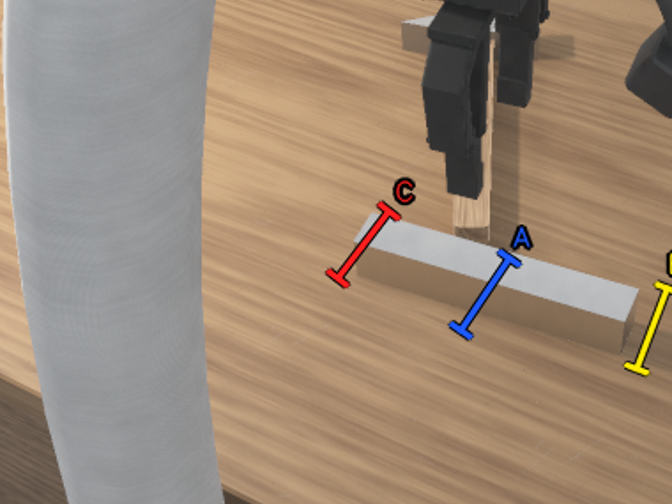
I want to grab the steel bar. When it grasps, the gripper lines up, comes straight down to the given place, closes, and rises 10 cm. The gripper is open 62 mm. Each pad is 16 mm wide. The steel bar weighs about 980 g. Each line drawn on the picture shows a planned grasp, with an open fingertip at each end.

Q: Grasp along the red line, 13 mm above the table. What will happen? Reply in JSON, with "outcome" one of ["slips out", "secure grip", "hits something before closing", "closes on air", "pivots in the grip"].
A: {"outcome": "pivots in the grip"}
